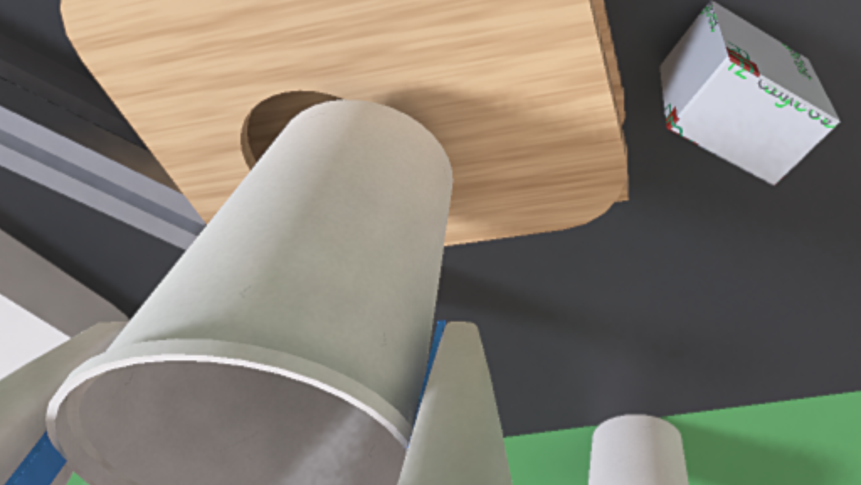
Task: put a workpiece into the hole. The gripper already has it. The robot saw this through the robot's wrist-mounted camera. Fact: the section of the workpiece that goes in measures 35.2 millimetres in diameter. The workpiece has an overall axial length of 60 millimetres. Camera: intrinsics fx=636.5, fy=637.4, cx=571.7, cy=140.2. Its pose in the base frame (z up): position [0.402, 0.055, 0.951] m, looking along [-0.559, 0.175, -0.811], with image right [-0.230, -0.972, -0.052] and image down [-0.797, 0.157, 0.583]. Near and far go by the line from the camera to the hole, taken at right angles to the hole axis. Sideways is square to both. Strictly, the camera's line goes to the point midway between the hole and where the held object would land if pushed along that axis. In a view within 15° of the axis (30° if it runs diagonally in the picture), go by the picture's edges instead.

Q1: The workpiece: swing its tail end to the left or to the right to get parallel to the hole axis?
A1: left
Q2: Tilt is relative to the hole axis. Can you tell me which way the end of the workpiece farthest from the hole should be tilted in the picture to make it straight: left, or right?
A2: Left
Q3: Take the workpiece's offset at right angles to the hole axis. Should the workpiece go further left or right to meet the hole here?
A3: left
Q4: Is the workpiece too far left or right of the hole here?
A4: right
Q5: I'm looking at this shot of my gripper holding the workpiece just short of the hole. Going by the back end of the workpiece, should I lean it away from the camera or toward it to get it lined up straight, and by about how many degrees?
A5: Away from the camera, 2°
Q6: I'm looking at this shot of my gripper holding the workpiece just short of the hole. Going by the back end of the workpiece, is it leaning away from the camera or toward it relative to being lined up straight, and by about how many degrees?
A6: Toward the camera, 2°
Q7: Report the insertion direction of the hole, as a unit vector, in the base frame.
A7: [0.00, 0.00, -1.00]
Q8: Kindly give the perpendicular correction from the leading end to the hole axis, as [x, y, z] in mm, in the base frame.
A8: [-2.9, 15.5, 0.0]
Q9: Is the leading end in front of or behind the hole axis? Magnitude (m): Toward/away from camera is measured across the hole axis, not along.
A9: 0.013 m in front
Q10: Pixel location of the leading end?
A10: (366, 172)
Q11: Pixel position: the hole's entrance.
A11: (324, 161)
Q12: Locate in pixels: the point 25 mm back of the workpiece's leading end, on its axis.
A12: (327, 263)
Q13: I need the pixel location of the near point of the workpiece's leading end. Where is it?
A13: (401, 112)
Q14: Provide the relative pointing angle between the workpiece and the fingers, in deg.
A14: 4
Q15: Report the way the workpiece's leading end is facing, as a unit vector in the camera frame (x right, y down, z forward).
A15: [0.00, -0.58, 0.81]
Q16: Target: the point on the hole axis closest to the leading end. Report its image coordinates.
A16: (304, 194)
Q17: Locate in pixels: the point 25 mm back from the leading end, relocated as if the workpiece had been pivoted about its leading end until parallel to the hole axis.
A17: (320, 263)
